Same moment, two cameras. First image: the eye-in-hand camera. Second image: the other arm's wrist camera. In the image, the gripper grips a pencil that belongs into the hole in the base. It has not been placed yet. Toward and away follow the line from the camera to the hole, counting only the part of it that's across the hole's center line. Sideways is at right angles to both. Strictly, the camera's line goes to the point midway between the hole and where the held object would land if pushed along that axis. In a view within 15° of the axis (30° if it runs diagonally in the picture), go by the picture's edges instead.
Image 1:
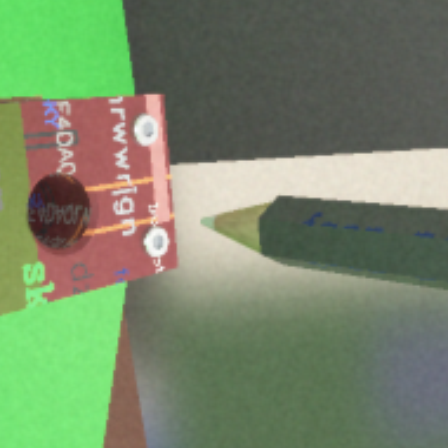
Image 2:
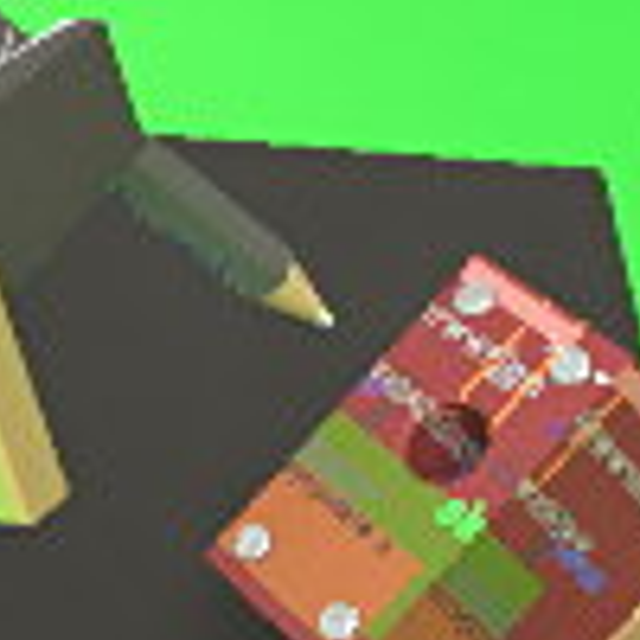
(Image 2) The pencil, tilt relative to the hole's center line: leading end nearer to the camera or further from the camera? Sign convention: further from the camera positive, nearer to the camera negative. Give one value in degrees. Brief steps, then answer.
If it were straight, the pencil would be seen about 44° from end-on
It's seen about 43° from end-on
Its back end leans 44 - 43 = 1° nearer to the camera, so its leading end points further from the camera
=> +1
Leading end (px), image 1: x=202, y=221
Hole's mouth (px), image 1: x=63, y=211
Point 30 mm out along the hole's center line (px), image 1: x=210, y=220
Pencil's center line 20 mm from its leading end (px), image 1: x=315, y=234
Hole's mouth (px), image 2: x=444, y=440
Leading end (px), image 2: x=330, y=323
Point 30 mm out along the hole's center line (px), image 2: x=325, y=316
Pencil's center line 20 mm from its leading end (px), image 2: x=235, y=247
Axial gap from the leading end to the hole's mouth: 28.7 mm
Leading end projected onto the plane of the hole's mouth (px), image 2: x=443, y=441
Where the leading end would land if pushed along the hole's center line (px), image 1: x=62, y=211
